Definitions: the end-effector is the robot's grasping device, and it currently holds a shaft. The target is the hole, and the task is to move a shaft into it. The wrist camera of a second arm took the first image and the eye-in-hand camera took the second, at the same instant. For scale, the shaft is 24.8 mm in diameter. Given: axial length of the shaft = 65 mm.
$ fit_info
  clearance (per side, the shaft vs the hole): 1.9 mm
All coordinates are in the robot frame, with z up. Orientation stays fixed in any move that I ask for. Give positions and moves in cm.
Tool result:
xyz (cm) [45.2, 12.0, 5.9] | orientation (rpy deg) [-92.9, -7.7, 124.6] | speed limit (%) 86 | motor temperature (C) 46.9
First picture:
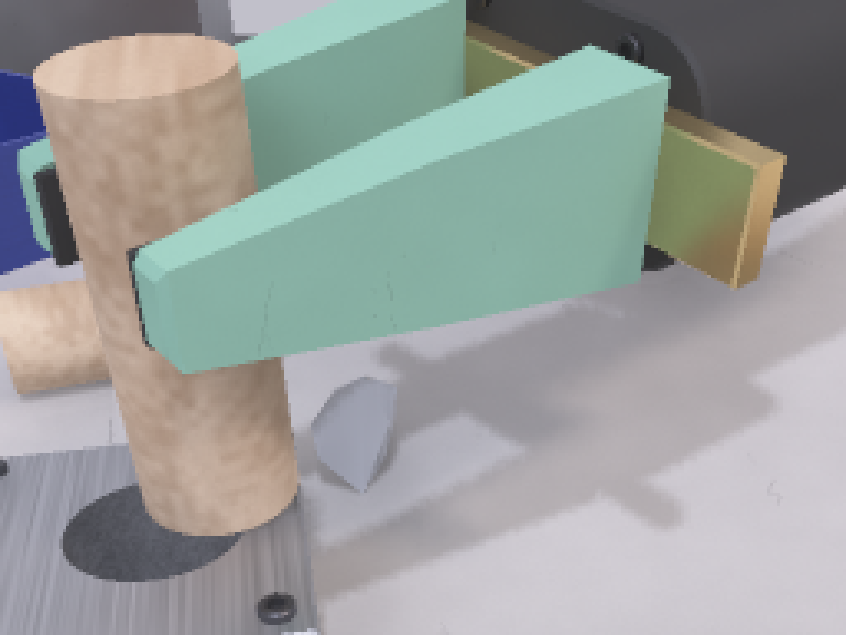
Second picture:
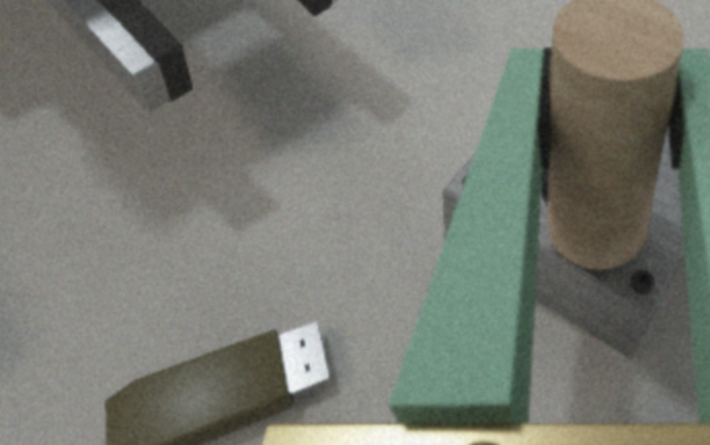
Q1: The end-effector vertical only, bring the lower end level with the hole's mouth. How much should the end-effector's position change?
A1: [0.0, 0.0, -0.2]
